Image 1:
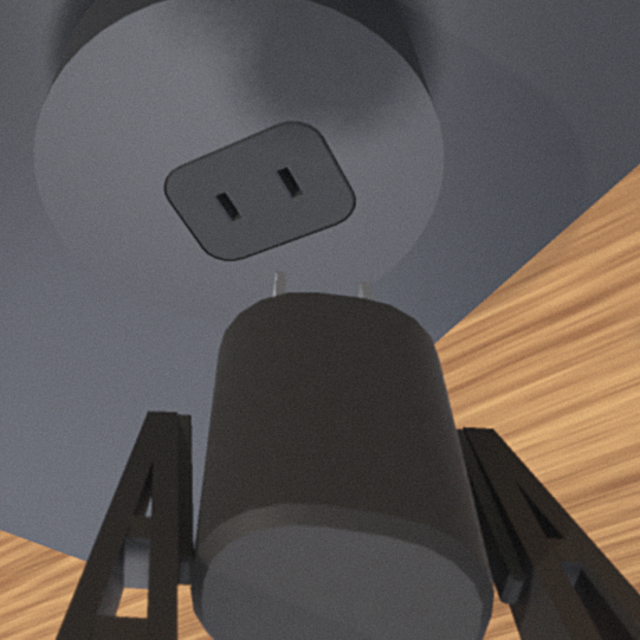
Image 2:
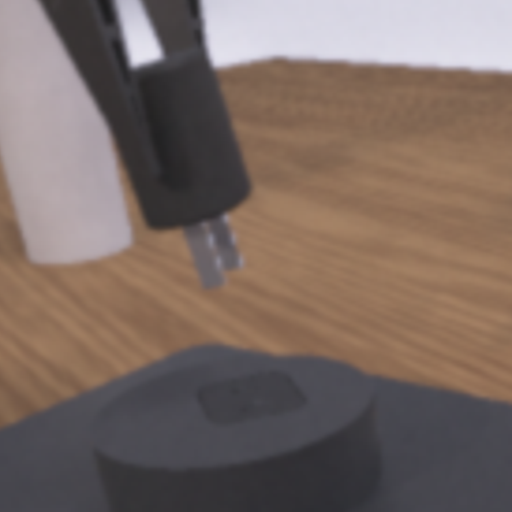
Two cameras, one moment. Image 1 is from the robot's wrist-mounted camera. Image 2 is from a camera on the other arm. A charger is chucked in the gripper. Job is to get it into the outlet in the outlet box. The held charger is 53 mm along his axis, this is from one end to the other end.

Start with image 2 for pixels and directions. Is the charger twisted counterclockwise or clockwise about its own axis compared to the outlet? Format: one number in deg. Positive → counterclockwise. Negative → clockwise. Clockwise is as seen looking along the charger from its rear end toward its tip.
-32
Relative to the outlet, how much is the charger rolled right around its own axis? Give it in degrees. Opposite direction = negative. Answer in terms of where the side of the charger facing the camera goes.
-32
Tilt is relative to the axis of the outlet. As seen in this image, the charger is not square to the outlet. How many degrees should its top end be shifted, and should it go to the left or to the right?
9 degrees, to the right
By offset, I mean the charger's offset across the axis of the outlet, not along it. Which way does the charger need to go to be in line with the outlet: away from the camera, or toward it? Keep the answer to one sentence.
It needs to go toward the camera.
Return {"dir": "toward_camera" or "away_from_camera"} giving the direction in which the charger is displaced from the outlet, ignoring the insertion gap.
{"dir": "away_from_camera"}
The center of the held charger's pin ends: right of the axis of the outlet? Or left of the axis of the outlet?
Left
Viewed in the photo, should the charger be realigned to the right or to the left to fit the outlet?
Right
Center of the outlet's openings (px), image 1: (259, 196)
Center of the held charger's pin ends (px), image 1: (320, 291)
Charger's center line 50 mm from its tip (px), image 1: (335, 583)
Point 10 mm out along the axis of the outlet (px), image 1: (259, 230)
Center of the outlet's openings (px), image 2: (249, 396)
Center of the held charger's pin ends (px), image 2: (224, 278)
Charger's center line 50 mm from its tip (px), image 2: (155, 78)
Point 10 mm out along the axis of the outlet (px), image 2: (243, 361)
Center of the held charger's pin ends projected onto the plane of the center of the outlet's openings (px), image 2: (244, 384)
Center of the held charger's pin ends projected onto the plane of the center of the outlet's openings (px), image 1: (310, 178)
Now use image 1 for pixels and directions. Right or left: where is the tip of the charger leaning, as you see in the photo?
right
